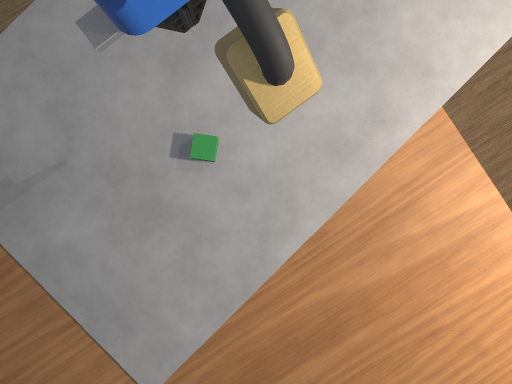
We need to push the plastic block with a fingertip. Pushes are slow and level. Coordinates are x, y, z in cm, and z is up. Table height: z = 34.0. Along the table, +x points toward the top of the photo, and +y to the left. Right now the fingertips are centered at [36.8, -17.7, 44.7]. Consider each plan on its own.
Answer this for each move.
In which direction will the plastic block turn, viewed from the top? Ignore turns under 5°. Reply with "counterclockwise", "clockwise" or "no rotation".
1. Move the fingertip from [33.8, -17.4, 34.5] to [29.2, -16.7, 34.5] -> counterclockwise
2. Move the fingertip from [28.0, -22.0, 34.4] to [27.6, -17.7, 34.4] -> clockwise
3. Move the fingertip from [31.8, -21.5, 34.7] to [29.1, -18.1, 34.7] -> no rotation
